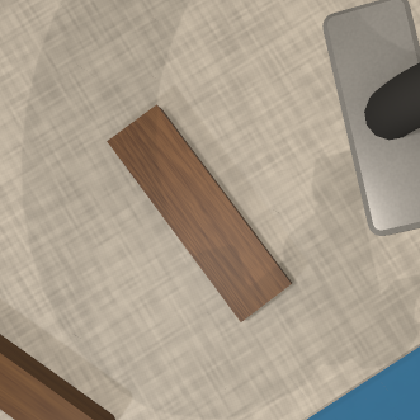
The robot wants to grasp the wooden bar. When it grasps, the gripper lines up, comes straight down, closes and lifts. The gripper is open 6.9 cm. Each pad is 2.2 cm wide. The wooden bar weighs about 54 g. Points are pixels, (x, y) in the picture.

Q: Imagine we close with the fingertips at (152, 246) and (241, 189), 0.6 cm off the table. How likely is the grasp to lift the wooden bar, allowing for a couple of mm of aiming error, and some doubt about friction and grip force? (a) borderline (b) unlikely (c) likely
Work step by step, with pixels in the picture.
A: Way in: clear.
The fingers overlap it by 0.9 cm from their tips.
Width at the pads: 4.0 cm
Once gripped, the pads press on it head-on.
Weight: about 54 g
Center of mass: (200, 212), 0.1 cm horizontally from the middle of where it's gripped
The pads can hold that.
Answer: c
